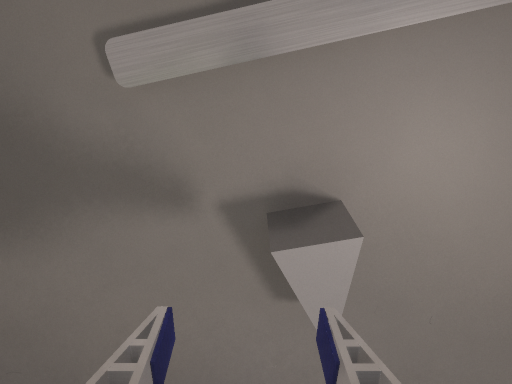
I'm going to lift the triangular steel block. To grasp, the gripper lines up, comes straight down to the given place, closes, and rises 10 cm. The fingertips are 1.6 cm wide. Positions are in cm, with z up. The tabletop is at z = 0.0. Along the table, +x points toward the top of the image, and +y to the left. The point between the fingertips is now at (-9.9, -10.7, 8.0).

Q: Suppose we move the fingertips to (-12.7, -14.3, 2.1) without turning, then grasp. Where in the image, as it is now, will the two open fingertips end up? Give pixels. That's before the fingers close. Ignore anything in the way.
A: (261, 277) and (353, 278)

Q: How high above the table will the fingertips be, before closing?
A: 2.1 cm

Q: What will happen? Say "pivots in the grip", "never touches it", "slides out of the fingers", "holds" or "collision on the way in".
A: holds

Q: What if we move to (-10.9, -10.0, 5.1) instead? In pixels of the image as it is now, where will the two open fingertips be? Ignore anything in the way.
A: (173, 289) and (287, 290)

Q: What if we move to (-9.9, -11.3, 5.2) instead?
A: (199, 274) and (317, 275)

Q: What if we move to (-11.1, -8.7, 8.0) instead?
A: (123, 346) and (262, 347)
